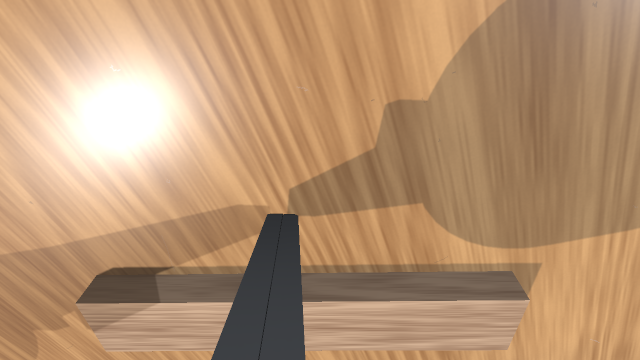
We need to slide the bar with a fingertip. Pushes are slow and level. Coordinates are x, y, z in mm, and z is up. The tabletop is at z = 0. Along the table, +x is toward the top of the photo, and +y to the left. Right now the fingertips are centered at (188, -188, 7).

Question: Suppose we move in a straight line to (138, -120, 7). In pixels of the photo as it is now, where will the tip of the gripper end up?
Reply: (115, 319)

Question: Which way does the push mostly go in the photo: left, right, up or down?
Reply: left

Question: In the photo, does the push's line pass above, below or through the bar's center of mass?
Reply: Above it

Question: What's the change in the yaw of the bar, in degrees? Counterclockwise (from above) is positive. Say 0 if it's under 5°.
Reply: 13

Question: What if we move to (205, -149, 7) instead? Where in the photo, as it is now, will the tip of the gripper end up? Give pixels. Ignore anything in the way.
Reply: (142, 173)
